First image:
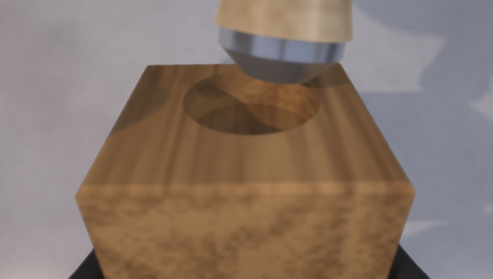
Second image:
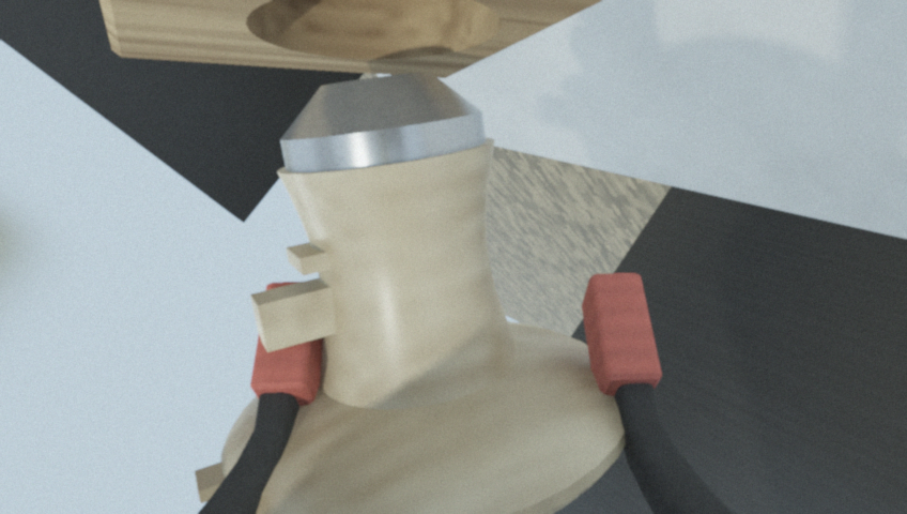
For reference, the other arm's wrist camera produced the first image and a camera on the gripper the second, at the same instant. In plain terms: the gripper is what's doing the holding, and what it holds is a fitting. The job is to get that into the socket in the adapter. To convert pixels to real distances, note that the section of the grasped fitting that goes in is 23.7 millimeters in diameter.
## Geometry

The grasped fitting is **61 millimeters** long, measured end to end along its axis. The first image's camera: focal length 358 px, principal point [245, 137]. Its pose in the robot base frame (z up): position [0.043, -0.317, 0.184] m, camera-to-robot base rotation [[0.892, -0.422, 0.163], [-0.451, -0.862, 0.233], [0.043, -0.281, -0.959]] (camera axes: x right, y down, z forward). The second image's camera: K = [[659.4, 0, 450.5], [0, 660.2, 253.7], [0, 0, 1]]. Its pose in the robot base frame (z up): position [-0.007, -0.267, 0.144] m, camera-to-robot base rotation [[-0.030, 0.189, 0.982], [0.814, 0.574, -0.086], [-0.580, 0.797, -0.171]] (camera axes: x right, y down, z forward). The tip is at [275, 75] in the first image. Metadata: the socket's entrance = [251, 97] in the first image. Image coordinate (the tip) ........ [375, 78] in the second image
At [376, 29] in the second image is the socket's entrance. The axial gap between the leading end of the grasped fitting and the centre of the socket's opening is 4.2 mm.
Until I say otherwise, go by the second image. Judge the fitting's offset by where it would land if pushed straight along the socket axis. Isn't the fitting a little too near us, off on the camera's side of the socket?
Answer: No
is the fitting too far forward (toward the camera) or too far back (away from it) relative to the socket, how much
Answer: too far back, 4.9 mm
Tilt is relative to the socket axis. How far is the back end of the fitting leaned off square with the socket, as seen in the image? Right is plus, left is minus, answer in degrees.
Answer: 7°
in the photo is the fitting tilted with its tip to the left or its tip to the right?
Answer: left
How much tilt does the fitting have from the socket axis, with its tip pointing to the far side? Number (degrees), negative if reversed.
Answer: -10
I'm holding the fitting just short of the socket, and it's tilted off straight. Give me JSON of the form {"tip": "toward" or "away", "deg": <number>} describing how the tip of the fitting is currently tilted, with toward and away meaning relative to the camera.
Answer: {"tip": "toward", "deg": 10}
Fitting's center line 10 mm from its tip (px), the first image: [283, 21]
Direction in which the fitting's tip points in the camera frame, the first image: [-0.11, 0.91, 0.40]
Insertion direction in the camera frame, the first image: [0.01, 0.83, 0.56]
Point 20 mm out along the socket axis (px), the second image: [382, 215]
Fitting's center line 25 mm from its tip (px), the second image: [407, 284]
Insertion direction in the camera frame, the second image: [-0.03, -1.00, -0.06]
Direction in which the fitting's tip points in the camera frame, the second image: [-0.13, -0.96, -0.25]
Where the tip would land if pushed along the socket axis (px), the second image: [374, 41]
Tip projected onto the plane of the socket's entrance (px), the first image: [274, 94]
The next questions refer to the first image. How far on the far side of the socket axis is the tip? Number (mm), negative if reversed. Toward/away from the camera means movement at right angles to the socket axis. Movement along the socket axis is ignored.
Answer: 1.5
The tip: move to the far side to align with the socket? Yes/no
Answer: No
